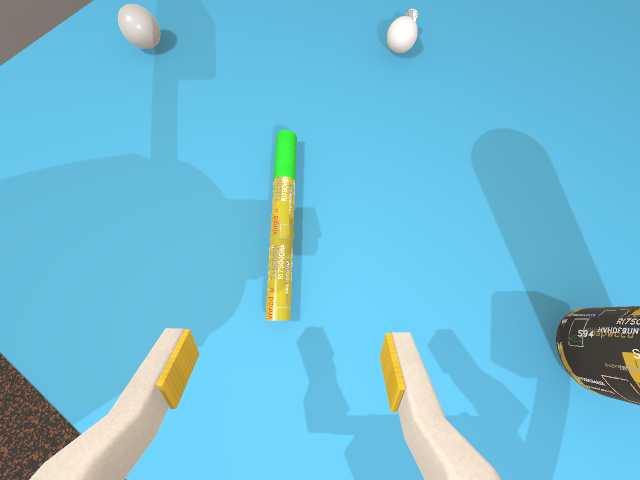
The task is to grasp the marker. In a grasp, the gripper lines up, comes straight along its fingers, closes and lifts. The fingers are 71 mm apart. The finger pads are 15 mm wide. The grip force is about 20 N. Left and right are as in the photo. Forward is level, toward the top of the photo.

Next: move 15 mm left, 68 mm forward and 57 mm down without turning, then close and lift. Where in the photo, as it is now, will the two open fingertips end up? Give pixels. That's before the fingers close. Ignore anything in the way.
(224, 225) and (332, 227)

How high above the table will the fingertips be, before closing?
21 mm

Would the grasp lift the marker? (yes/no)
no

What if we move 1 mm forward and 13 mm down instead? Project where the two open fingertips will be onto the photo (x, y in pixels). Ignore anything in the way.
(209, 336) and (374, 339)

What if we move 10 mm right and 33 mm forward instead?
(230, 255) and (400, 259)

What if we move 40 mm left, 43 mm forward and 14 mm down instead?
(136, 242) and (285, 245)

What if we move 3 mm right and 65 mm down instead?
(247, 333) and (362, 335)
